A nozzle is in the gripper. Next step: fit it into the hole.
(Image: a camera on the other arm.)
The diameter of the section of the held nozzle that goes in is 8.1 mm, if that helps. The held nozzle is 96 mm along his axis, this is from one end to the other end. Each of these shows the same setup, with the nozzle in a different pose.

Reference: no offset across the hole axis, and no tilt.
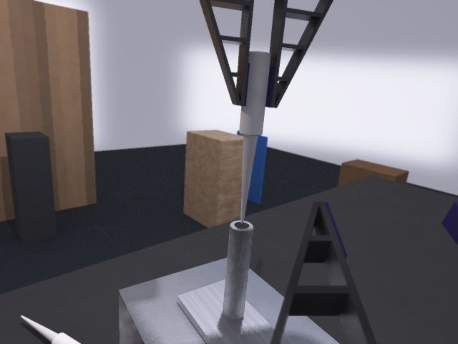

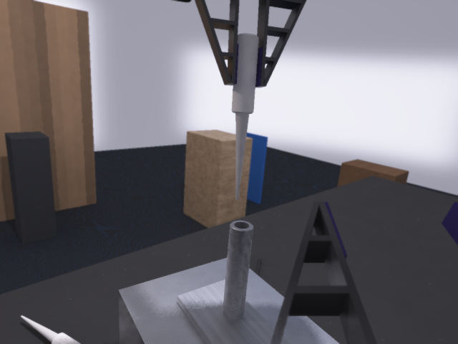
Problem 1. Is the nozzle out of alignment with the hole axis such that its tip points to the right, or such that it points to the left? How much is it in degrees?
2 degrees right
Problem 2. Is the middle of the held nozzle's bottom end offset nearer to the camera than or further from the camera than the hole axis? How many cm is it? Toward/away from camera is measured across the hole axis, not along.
1.1 cm further
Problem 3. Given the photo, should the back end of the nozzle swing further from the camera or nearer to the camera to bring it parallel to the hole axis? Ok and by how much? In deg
3 degrees nearer
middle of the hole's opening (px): [241, 225]
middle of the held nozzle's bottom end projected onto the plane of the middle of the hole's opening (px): [235, 216]

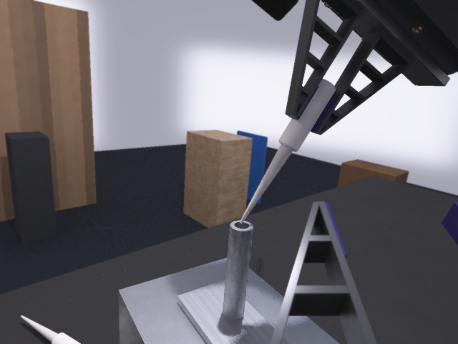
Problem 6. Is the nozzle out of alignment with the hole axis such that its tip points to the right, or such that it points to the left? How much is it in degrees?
26 degrees left
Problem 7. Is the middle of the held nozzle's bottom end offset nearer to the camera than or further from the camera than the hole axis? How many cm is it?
0.2 cm further
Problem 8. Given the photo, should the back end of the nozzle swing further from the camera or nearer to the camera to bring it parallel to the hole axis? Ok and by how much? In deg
11 degrees nearer
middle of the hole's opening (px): [241, 225]
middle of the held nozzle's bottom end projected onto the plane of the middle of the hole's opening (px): [240, 223]

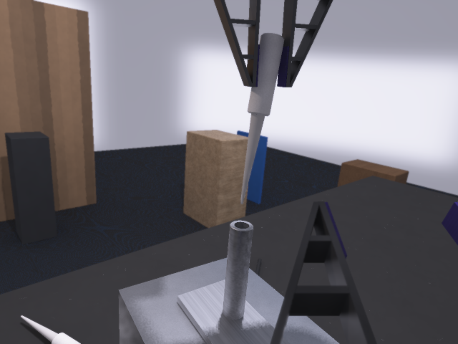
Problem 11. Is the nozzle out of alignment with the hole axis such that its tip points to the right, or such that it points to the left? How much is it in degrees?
5 degrees left
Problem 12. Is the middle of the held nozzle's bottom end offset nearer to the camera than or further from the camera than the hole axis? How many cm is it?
0.3 cm further
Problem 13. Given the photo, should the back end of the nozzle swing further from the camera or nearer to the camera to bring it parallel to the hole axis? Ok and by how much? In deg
5 degrees nearer
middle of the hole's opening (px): [241, 225]
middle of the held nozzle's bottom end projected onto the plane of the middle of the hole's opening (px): [239, 222]

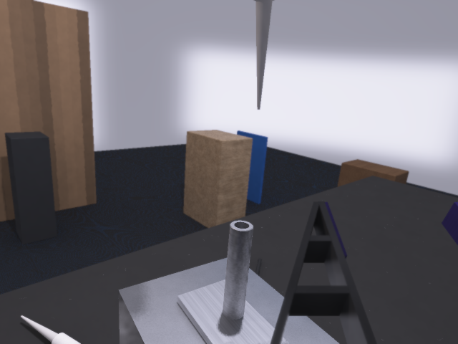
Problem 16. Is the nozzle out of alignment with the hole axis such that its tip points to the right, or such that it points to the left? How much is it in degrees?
3 degrees right
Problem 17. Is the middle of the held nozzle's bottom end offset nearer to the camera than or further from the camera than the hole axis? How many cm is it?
0.3 cm further
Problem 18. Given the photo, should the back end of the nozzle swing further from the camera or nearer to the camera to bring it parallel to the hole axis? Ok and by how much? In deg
5 degrees further
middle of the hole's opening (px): [241, 225]
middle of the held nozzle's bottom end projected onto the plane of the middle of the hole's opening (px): [246, 223]

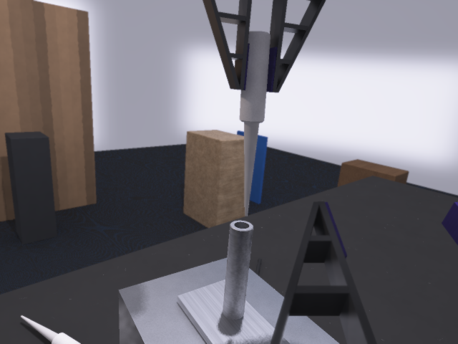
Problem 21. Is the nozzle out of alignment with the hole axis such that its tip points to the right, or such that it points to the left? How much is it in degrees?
2 degrees right
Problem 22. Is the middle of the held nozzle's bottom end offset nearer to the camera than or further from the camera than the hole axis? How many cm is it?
0.7 cm nearer
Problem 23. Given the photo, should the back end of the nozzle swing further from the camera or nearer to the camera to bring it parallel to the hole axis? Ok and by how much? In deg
1 degree further
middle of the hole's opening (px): [241, 225]
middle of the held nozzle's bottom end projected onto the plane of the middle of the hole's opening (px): [244, 230]

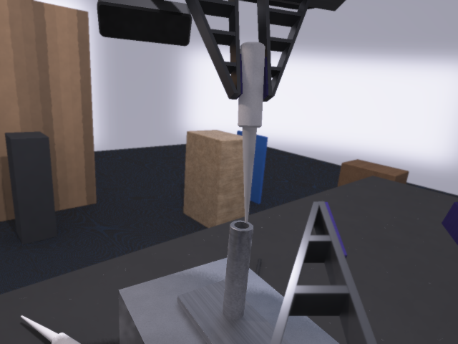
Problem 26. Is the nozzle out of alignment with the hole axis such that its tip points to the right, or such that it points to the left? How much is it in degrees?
4 degrees right
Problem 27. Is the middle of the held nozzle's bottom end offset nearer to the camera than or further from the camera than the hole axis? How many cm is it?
0.9 cm nearer
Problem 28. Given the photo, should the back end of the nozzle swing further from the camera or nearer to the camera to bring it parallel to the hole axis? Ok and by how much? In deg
7 degrees nearer
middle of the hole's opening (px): [241, 225]
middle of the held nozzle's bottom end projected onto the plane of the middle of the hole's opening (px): [245, 232]

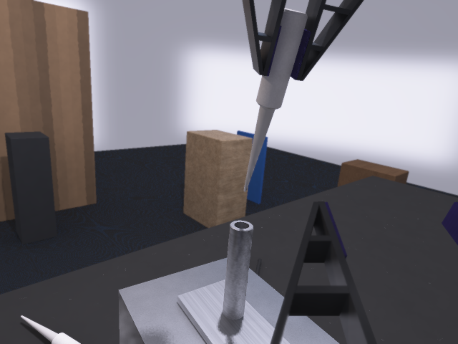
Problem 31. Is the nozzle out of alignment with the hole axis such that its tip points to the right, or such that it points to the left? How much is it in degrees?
8 degrees left
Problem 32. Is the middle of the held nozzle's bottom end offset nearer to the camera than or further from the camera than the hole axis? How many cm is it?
0.2 cm further
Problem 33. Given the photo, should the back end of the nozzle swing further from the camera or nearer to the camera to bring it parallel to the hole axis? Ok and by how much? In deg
15 degrees further
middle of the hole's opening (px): [241, 225]
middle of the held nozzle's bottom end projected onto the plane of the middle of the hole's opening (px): [241, 223]
